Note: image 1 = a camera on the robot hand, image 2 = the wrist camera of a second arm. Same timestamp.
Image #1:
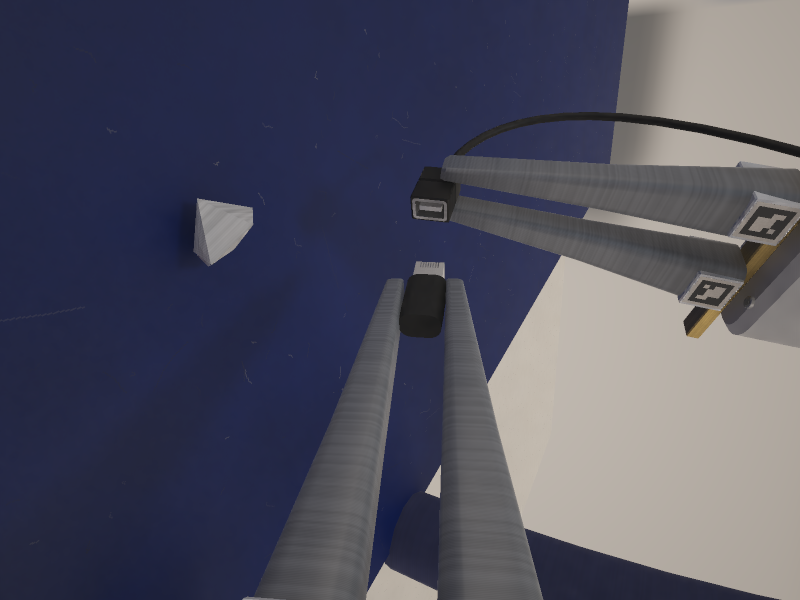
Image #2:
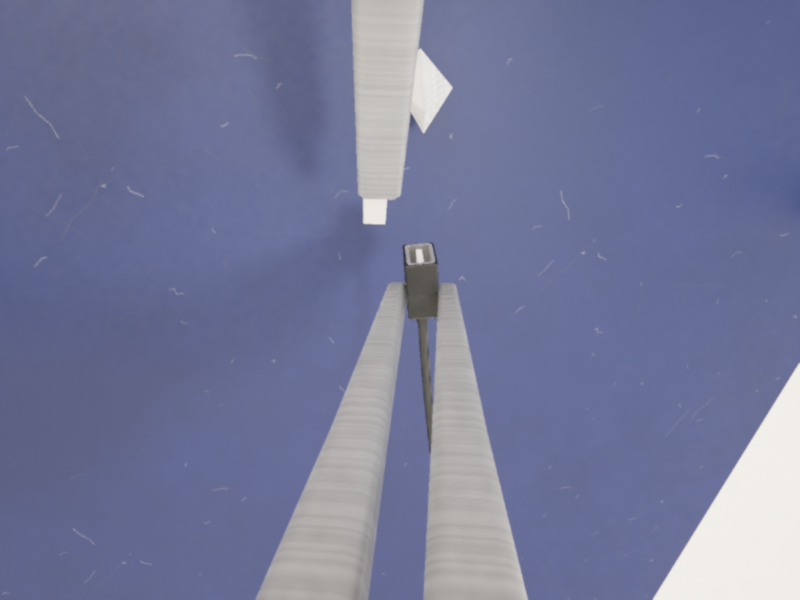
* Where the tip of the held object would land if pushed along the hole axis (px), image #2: (378, 263)
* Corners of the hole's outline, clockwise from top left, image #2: (408, 246), (428, 244), (431, 261), (410, 263)
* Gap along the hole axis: 0.018 m
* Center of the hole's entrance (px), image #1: (429, 209)

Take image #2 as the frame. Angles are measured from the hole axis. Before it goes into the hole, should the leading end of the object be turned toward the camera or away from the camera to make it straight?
toward

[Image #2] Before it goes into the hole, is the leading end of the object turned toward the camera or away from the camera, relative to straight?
away
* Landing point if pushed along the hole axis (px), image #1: (441, 239)
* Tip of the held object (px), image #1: (430, 268)
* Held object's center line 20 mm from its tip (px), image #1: (424, 300)
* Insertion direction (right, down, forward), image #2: [0.06, 0.81, 0.59]
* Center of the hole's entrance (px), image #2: (419, 253)
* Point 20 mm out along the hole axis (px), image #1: (416, 241)

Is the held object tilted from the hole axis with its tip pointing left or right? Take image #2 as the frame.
Left

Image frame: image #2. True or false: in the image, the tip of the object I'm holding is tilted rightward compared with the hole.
False
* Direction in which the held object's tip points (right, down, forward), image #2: [-0.09, 0.72, 0.69]

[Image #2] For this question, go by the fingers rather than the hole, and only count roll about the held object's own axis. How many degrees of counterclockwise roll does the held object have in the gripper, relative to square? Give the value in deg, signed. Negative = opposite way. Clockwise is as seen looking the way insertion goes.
0
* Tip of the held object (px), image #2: (373, 214)
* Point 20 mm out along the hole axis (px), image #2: (417, 200)

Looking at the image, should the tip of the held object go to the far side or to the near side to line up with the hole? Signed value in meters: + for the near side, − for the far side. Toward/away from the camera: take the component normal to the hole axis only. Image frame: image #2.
-0.005

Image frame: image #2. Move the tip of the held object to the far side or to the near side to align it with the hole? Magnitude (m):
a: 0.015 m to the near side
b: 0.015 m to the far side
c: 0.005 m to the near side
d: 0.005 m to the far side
d
